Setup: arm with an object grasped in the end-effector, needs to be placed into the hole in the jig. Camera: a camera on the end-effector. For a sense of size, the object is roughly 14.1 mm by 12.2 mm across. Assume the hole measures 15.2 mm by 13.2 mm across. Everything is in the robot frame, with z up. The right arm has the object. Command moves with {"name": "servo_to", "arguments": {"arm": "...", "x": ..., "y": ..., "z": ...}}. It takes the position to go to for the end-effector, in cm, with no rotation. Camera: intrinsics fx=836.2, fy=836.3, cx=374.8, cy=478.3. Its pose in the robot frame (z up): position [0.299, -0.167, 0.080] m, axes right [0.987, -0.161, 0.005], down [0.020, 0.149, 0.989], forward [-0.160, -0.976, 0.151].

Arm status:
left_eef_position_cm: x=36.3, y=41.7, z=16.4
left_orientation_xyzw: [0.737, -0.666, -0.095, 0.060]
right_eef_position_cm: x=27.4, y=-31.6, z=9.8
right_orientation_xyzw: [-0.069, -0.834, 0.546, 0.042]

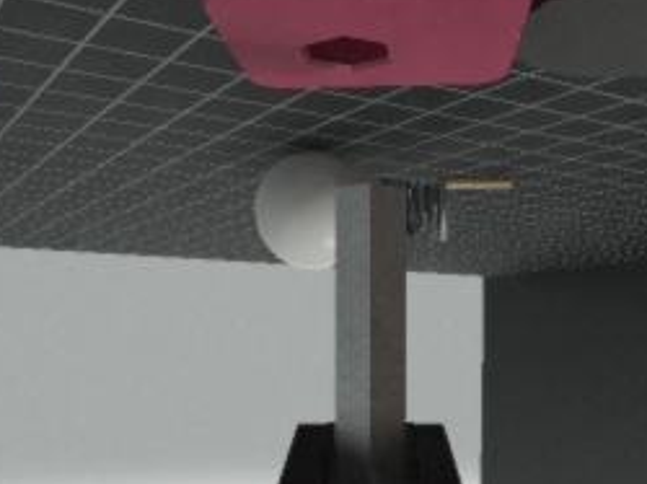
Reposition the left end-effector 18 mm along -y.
{"name": "servo_to", "arguments": {"arm": "left", "x": 36.3, "y": 39.9, "z": 16.4}}
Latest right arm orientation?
[-0.069, -0.834, 0.546, 0.042]
